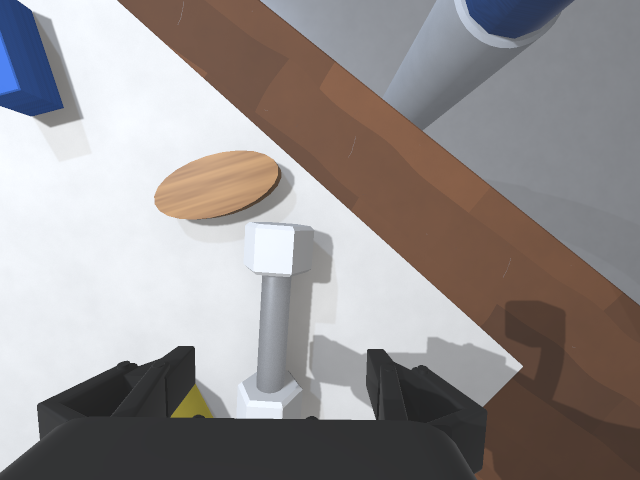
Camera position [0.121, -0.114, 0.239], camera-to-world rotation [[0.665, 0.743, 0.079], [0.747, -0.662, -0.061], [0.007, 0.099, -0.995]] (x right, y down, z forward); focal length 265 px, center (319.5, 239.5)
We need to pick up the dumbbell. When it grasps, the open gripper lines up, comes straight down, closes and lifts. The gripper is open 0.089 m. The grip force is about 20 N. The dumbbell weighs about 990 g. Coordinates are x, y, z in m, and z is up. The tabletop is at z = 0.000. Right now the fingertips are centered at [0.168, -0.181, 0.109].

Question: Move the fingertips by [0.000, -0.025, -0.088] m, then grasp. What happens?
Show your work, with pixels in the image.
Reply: Open fingertips: [222, 325] and [326, 326]
Their height above the table: 0.021 m
Way in: clear.
The fingers overlap it by 0.016 m from their tips.
Width at the pads: 0.024 m
Once gripped, the pads press on it head-on.
Weight: about 990 g
Center of mass: [273, 328], 0.001 m horizontally from the middle of where it's gripped
The pads can hold that.
Answer: It's held firmly, and lifts cleanly.
